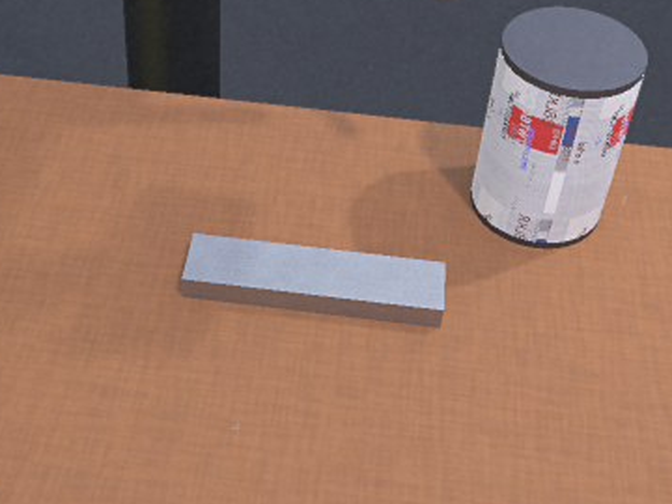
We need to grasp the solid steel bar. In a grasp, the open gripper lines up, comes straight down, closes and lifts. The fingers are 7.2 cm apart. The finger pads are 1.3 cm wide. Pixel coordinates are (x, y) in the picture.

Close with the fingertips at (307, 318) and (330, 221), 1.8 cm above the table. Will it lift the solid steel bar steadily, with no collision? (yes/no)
no
